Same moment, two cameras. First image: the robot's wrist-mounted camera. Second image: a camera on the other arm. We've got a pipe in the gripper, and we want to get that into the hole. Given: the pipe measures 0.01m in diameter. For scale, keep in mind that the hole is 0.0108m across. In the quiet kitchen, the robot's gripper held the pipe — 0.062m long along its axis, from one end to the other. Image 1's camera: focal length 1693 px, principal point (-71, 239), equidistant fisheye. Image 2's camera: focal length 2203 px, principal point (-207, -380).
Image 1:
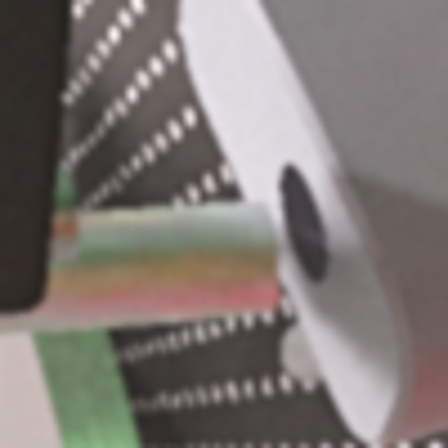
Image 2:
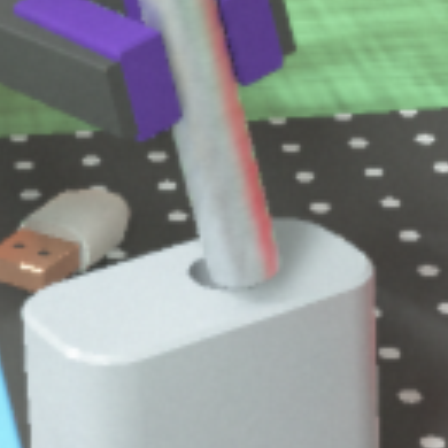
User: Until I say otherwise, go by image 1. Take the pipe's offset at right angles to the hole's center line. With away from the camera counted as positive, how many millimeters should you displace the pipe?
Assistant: -4.1 mm
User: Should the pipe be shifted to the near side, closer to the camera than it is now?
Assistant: Yes
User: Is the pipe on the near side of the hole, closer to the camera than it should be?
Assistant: No
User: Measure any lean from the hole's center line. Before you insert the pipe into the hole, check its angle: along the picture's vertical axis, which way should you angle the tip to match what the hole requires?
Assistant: Up
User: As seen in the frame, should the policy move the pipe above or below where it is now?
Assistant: Above
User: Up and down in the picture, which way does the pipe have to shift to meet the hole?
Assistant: Up
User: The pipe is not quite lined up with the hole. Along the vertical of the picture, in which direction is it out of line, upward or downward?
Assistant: Downward
